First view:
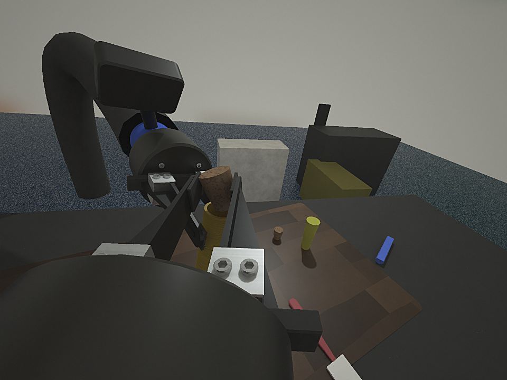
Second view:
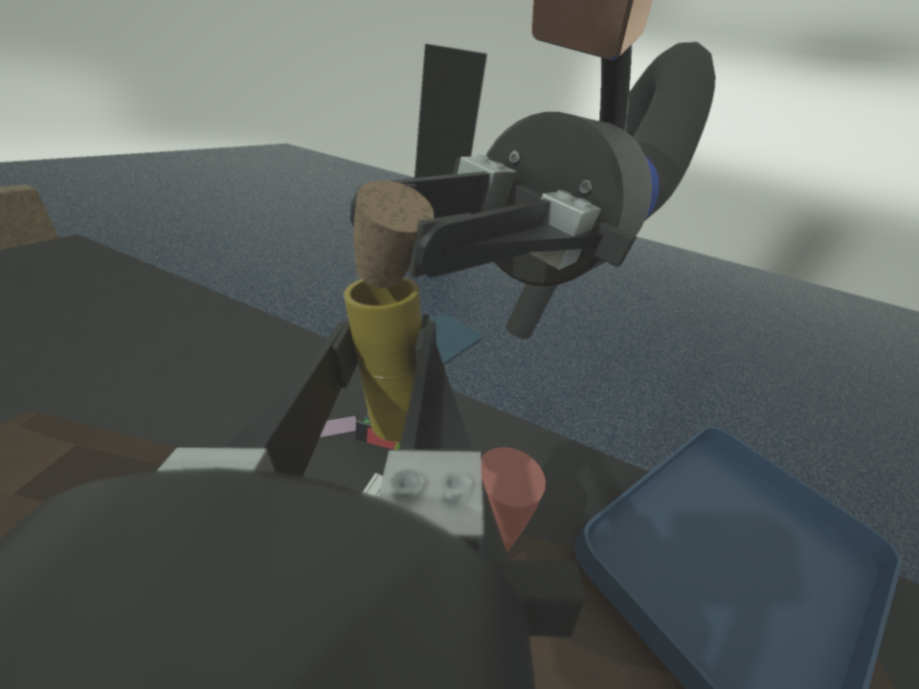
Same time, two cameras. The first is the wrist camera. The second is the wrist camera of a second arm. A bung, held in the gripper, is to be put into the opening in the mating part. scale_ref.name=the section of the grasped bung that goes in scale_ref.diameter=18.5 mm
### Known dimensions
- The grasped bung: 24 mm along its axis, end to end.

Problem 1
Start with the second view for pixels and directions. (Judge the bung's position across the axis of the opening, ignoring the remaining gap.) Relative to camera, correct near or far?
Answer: Near
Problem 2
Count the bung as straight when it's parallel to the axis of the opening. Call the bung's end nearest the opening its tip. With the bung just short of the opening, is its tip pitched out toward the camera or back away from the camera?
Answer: Back away from the camera
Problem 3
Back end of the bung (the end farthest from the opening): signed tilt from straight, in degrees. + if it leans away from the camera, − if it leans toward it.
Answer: -23°
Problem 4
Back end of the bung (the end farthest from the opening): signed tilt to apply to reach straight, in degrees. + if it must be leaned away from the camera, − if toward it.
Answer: 23°
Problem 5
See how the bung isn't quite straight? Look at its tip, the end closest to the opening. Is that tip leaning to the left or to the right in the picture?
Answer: Left
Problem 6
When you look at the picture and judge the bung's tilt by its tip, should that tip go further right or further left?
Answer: The tip should go further right.
